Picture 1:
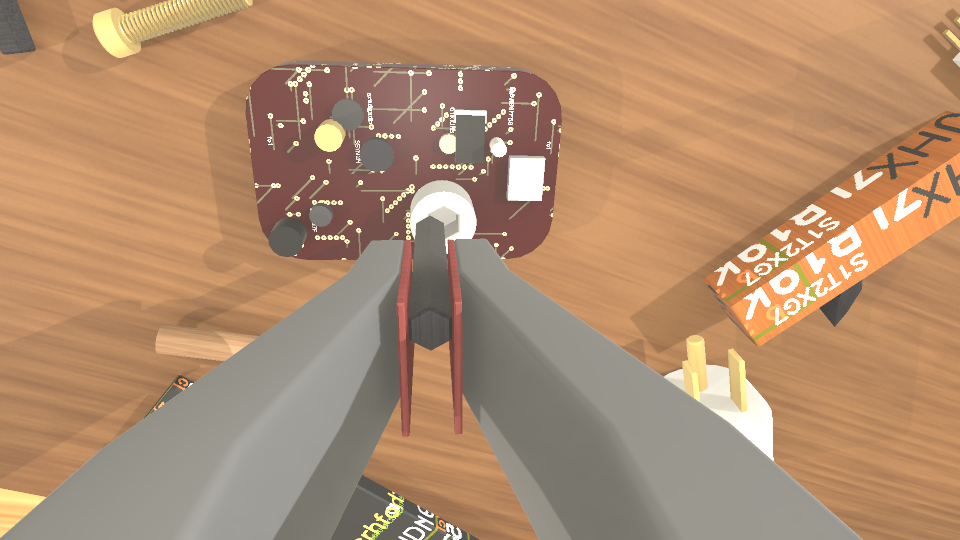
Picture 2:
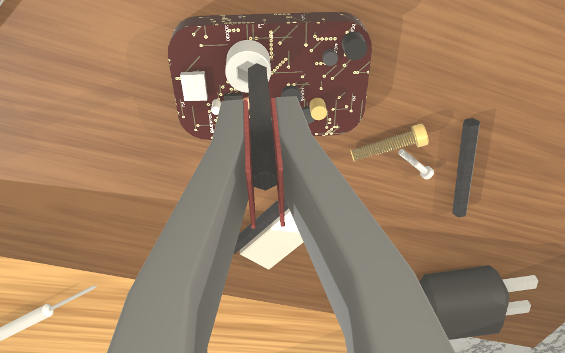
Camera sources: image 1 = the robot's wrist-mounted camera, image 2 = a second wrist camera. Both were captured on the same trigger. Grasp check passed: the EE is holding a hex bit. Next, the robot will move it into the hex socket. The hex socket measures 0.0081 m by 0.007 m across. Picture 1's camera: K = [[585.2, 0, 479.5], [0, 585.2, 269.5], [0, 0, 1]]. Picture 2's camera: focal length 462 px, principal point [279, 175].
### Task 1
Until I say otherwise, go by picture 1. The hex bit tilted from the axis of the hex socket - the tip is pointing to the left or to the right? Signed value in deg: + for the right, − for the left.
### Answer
+1
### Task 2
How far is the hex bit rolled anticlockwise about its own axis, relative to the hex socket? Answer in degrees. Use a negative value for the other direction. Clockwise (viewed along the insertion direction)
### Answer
+1
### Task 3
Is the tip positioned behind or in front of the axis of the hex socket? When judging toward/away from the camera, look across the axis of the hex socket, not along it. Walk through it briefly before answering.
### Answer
Picture 1: tip at [430, 230], hex socket at [443, 224]
Picture 2: tip at [257, 71], hex socket at [248, 73]
Let g be the gap along the axis, d the offset away from picture 1's camera, and s the offset to the right in picture 1
s ≈ -3.2 mm
In picture 1 it looks 1.0 mm out along the axis: 0.35 g + 0.94 d + 0.03 s = 1.0
In picture 2 it looks -0.4 mm out along the axis: 0.44 g - 0.89 d + 0.14 s = -0.4
Solving: g = 1.4 mm, d = 0.6 mm
So: behind
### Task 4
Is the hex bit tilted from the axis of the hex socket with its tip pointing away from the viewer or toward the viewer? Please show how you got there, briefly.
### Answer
If it were straight, the hex bit would be seen about 21° from end-on
It's seen about 16° from end-on
Its back end leans 21 - 16 = 5° toward the viewer, so its tip points away from the viewer
So: away
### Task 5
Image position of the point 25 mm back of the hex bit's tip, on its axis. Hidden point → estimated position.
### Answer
[430, 266]
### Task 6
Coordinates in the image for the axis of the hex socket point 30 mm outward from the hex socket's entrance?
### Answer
[450, 280]
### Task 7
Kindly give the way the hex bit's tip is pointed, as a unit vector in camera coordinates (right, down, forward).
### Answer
[-0.08, -0.34, 0.94]
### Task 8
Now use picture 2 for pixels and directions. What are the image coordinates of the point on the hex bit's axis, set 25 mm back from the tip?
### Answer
[260, 116]
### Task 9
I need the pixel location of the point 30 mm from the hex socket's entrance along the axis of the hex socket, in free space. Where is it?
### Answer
[247, 119]
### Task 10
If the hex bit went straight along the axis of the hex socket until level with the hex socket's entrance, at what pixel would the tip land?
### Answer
[257, 70]
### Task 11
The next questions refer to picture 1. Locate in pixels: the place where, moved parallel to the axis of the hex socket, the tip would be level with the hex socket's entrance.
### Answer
[430, 228]
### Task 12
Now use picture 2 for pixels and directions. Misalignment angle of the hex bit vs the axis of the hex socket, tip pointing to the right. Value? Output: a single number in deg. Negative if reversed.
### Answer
-1
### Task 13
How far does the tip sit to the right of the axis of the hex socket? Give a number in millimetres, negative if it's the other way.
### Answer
+3.1
